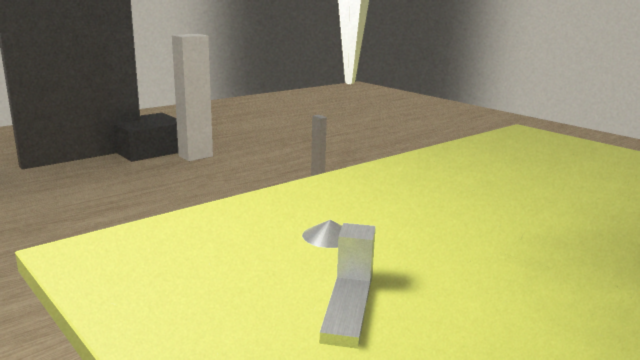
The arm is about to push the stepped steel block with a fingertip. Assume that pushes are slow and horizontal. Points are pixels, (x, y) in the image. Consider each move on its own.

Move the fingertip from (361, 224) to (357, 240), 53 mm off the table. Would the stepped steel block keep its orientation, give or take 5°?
Yes

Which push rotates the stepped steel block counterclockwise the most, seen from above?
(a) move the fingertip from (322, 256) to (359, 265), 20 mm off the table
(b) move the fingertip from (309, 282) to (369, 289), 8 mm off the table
(b)

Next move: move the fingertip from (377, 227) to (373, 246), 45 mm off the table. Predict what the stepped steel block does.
It slides, and turns clockwise by about 10° (seen from above).

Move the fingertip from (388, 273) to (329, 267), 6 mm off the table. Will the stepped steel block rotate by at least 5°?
Yes.

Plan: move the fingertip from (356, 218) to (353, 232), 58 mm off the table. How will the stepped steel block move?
It slides along with almost no turn.

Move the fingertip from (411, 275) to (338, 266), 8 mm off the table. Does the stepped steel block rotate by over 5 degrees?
Yes.
